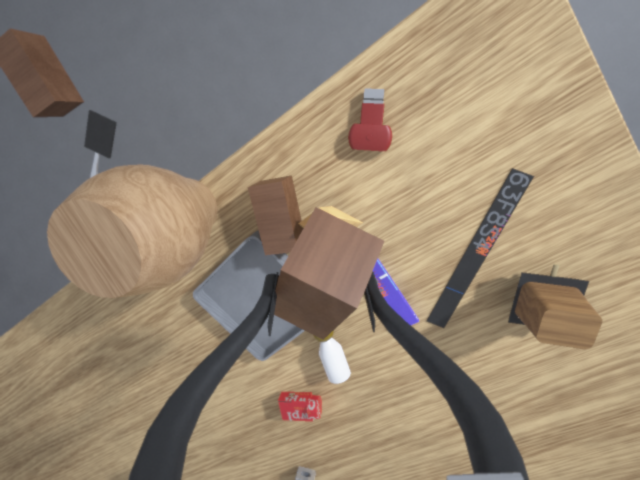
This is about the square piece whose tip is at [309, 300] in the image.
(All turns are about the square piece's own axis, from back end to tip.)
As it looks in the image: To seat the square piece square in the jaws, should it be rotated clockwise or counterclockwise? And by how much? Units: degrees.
Counterclockwise, 26.4 degrees
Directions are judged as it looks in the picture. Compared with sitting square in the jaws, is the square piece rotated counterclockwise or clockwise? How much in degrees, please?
Clockwise, 26.4 degrees
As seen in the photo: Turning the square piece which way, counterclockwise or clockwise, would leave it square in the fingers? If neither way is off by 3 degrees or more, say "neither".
Counterclockwise
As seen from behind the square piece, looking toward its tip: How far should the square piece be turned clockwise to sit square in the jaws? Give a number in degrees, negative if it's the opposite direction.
-26.4
